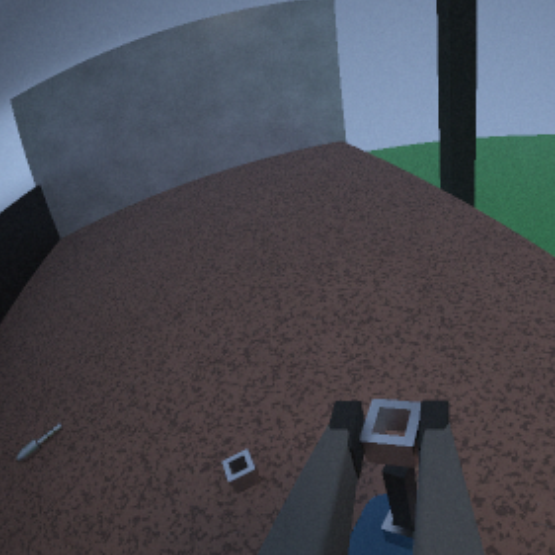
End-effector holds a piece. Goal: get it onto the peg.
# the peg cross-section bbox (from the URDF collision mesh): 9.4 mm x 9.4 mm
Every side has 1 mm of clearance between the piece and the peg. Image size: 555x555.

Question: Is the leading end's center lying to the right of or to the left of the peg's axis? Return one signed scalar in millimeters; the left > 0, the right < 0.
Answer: -1.2
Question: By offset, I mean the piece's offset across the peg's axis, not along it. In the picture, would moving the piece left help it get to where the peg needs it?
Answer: Yes
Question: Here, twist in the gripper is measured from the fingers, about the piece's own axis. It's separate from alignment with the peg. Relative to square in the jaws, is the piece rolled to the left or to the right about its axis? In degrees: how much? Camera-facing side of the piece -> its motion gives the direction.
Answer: 8 degrees left
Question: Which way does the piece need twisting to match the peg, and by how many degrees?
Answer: Clockwise, 10°
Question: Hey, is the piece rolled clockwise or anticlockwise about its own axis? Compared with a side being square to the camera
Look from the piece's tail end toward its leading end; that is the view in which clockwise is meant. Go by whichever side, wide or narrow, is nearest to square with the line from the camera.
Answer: Clockwise
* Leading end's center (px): [397, 443]
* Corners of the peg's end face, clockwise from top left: [391, 453], [413, 459], [404, 477], [381, 471]
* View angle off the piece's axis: 36 degrees
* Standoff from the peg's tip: 13.4 mm
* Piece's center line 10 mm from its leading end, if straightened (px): [394, 425]
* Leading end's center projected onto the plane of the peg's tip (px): [400, 466]
